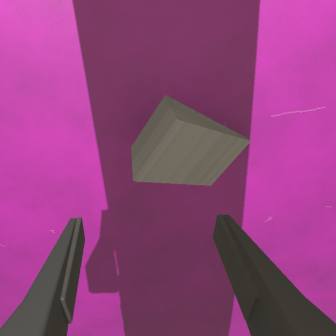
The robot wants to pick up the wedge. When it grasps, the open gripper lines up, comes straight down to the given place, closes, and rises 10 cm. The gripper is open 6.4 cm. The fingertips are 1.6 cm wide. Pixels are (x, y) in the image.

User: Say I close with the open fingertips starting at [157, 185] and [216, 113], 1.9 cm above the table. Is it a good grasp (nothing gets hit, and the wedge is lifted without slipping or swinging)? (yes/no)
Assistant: yes
